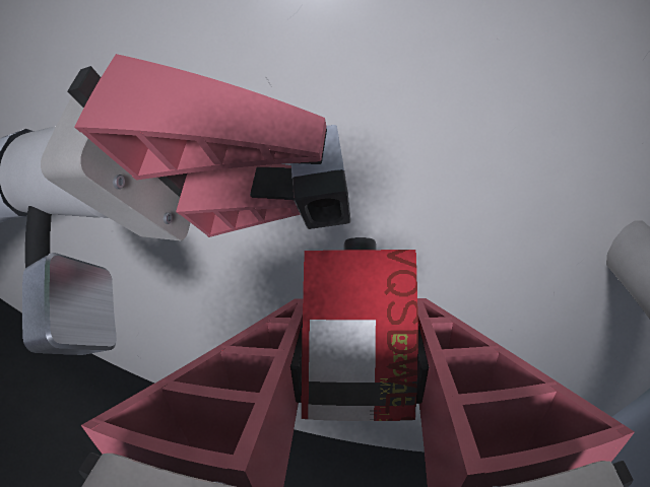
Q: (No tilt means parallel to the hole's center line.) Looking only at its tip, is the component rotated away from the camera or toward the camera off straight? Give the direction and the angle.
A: Toward the camera, 4.5°

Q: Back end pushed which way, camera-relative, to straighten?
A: Toward the camera.

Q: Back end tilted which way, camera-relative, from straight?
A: Away from the camera.

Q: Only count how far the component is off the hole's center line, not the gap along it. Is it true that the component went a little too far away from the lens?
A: Yes

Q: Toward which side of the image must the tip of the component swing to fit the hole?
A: Left

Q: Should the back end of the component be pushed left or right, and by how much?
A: Right, 7.7°

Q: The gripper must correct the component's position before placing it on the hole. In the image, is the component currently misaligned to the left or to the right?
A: To the right
